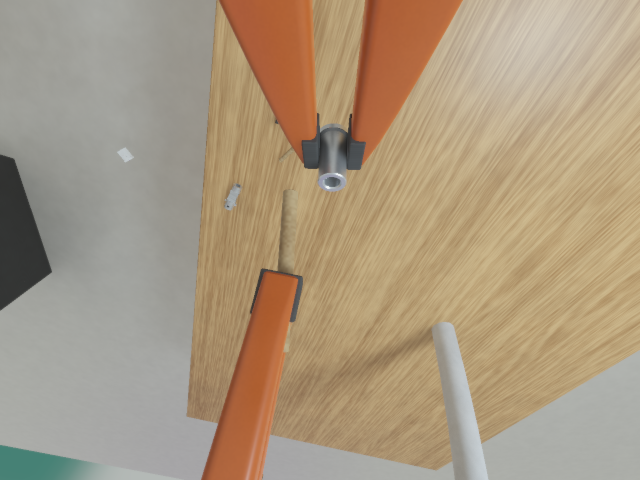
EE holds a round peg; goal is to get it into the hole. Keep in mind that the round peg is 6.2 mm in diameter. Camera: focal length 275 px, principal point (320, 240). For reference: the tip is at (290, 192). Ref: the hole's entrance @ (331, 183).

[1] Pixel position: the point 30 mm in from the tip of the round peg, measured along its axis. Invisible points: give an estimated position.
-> (285, 264)

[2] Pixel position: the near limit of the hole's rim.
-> (332, 178)

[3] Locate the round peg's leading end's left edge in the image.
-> (283, 191)

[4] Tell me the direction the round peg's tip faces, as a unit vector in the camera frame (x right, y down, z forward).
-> [0.04, -0.97, 0.24]

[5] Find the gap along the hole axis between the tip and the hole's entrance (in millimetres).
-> 2 mm

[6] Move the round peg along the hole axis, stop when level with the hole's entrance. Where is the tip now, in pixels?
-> (291, 187)

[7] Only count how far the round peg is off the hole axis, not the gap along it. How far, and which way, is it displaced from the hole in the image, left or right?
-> 16 mm left

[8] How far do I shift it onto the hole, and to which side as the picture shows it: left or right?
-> 16 mm to the right

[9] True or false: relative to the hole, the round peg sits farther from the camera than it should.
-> True

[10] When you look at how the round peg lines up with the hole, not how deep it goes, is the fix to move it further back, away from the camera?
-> No

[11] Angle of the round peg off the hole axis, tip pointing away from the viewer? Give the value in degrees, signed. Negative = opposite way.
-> -13

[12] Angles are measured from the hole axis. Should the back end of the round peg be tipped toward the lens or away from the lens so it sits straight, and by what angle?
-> Toward the lens, 13°
